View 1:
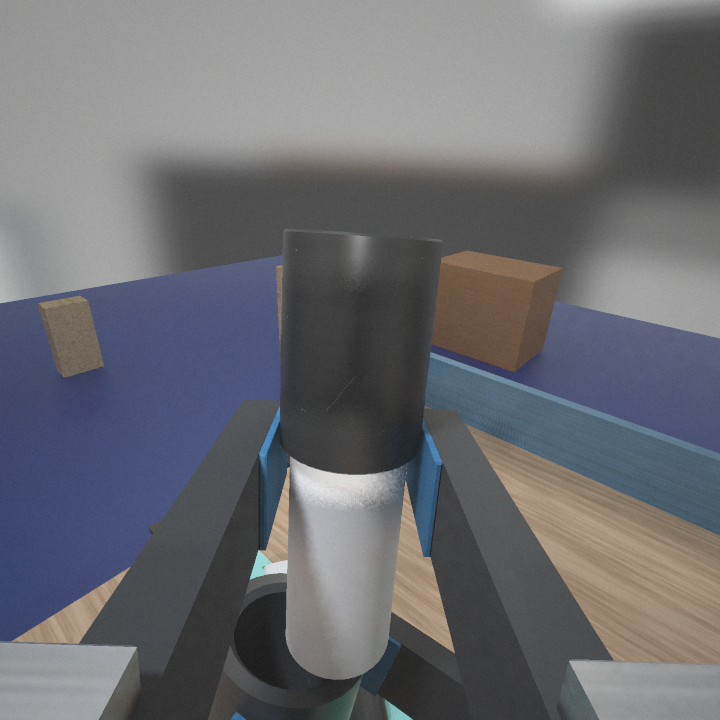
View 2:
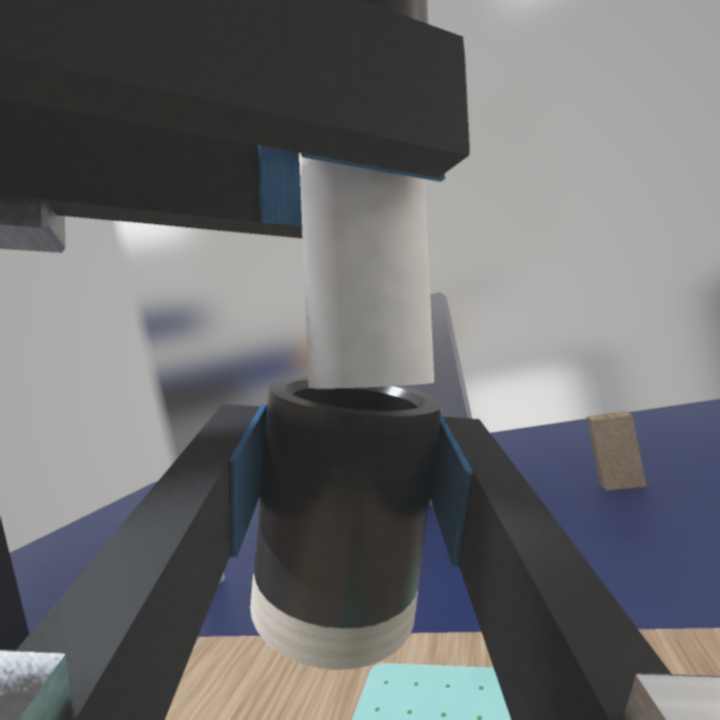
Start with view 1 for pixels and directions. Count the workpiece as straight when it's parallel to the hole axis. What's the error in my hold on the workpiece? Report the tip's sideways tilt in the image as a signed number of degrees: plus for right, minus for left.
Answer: 10.3°
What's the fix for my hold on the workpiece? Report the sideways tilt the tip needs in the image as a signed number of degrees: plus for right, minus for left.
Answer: -10.3°
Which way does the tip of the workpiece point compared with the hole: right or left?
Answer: Right
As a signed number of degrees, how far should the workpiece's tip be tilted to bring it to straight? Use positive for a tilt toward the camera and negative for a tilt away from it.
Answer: +6.0°
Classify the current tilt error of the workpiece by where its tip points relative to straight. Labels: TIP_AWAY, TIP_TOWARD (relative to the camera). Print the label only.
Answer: TIP_AWAY
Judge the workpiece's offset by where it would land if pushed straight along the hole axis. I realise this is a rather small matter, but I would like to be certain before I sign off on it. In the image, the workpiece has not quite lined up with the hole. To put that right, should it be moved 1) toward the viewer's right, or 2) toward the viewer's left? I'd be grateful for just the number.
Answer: 2
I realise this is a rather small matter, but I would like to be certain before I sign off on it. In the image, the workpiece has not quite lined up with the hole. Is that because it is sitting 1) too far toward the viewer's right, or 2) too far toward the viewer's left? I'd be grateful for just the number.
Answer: 1
